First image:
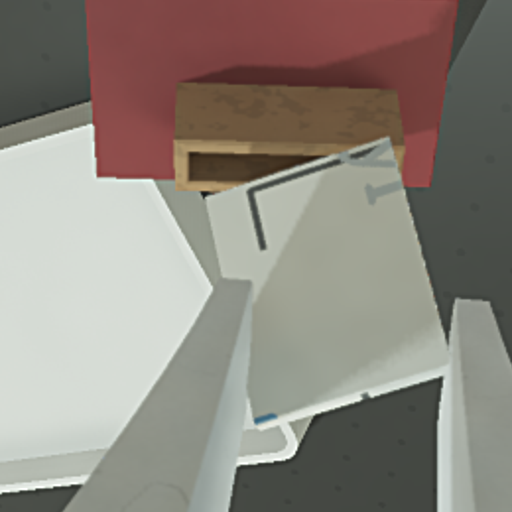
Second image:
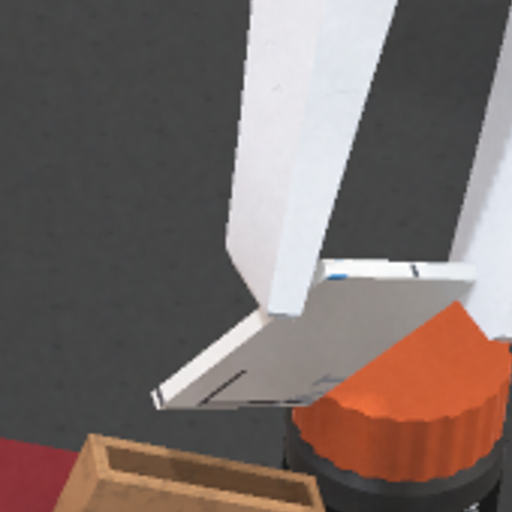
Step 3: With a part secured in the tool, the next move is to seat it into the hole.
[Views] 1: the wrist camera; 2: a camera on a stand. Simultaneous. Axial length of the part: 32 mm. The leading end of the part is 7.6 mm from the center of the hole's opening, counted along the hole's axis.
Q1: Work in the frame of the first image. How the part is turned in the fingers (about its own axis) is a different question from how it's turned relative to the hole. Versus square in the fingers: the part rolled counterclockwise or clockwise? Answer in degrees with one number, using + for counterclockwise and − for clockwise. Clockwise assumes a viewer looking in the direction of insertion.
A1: 15

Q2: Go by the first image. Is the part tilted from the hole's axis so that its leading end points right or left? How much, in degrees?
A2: 9° left

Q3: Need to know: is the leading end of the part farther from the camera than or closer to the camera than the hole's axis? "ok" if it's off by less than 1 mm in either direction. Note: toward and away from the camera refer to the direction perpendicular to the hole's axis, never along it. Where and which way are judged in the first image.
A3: closer

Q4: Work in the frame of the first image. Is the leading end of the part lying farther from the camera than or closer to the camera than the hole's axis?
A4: closer

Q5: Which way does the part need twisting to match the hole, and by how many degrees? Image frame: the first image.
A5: Clockwise, 20°

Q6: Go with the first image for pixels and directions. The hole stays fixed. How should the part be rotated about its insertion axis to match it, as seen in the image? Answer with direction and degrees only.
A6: clockwise 20 degrees

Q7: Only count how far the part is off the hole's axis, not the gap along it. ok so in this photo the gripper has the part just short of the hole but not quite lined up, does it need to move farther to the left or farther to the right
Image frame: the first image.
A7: farther to the left

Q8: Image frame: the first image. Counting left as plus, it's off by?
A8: -1.1 mm

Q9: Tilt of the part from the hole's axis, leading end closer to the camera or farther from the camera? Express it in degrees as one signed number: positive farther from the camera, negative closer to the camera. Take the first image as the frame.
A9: -21

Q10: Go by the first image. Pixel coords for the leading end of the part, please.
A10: (297, 170)

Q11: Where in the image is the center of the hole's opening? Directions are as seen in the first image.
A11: (289, 170)

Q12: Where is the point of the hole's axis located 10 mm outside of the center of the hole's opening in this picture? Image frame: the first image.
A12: (291, 216)

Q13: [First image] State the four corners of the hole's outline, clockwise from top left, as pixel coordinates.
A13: (187, 152), (391, 158), (387, 187), (187, 182)

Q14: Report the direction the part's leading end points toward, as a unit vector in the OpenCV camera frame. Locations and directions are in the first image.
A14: [-0.21, -0.91, 0.36]

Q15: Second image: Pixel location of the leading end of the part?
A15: (231, 400)

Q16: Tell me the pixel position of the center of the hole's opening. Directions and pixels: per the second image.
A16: (211, 475)

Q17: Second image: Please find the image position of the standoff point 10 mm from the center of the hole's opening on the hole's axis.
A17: (244, 412)

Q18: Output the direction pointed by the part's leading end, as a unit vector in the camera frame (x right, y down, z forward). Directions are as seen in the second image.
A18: [-0.60, 0.39, 0.70]

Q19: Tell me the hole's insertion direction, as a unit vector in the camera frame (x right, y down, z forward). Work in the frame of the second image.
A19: [-0.39, 0.70, 0.59]

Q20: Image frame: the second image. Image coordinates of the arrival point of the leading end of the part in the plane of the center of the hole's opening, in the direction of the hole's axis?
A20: (207, 447)

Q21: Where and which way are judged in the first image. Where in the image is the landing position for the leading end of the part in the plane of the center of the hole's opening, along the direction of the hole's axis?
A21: (295, 135)

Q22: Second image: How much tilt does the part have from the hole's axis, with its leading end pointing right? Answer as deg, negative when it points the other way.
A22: -19
